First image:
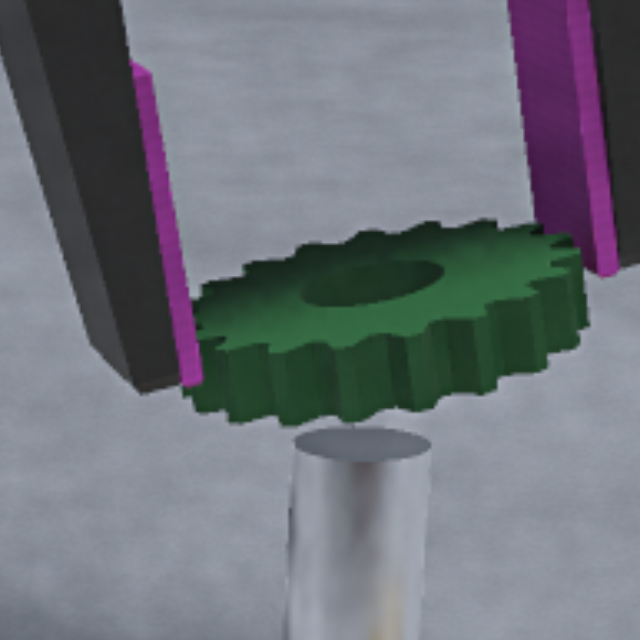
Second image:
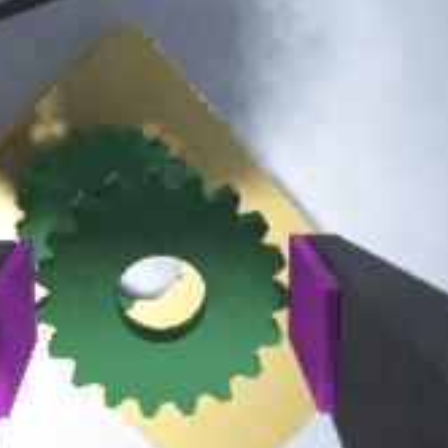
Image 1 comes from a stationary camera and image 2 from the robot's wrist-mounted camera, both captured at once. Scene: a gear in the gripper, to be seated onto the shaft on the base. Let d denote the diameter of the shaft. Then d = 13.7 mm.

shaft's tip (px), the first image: [361, 443]
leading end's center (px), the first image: [383, 355]
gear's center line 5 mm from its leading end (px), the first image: [375, 307]
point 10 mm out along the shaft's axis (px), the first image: [367, 345]
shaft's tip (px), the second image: [143, 262]
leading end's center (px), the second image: [161, 286]
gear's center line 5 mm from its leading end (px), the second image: [161, 295]
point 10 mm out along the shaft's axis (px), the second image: [155, 278]
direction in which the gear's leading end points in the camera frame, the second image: [0.01, -0.15, 0.99]
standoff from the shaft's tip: 9.3 mm
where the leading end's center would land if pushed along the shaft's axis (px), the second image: [149, 272]
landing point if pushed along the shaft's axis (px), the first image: [377, 447]
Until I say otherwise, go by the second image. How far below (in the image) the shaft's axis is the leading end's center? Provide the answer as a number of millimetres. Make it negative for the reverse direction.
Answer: 1.7
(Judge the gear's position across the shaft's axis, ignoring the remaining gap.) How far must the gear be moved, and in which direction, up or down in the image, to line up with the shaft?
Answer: 1.7 mm up
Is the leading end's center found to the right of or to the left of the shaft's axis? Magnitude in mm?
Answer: right, 1.1 mm
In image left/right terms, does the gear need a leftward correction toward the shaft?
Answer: Yes
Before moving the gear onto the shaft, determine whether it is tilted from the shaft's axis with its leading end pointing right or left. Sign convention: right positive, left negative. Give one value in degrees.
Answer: 11.8
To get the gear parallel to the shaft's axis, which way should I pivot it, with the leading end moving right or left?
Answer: left
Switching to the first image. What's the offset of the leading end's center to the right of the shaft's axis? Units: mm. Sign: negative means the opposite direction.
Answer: 1.6
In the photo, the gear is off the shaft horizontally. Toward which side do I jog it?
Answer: The left side
